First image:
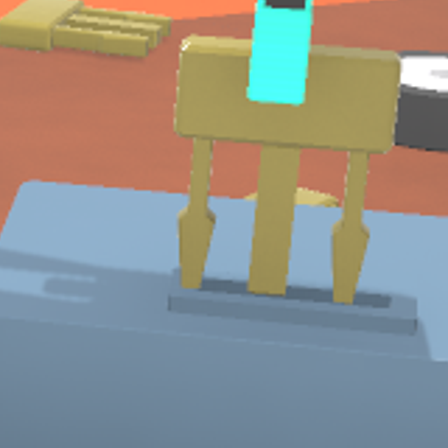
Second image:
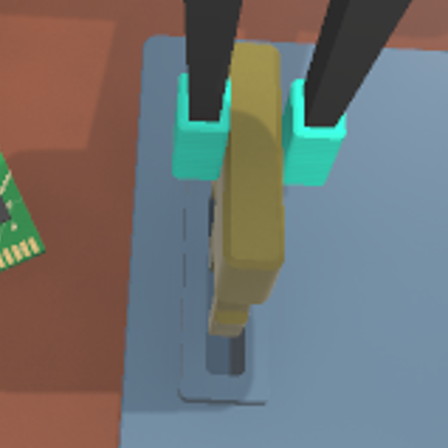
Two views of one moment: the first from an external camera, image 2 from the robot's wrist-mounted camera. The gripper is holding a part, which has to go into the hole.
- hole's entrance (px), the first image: [292, 292]
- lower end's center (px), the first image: [266, 290]
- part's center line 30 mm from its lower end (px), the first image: [282, 129]
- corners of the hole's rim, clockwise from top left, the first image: [195, 277], [391, 295], [392, 309], [193, 290]
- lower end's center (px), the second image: [224, 256]
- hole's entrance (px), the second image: [226, 280]
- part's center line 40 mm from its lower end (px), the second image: [250, 159]
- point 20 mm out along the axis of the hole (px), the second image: [237, 239]
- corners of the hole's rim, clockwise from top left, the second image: [208, 193], [244, 195], [245, 376], [205, 374]
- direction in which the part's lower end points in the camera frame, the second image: [-0.04, 0.50, 0.87]
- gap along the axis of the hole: 0.1 mm
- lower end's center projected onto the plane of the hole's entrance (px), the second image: [224, 257]
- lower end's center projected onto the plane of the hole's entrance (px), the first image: [266, 291]
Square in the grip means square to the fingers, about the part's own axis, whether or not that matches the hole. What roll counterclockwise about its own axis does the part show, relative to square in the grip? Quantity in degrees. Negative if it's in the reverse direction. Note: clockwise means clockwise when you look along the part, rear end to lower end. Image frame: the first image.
0
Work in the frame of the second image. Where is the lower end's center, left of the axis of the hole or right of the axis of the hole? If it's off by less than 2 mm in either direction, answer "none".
none
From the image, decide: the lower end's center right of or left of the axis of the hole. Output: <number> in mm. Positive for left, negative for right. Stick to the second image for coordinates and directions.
+1.4
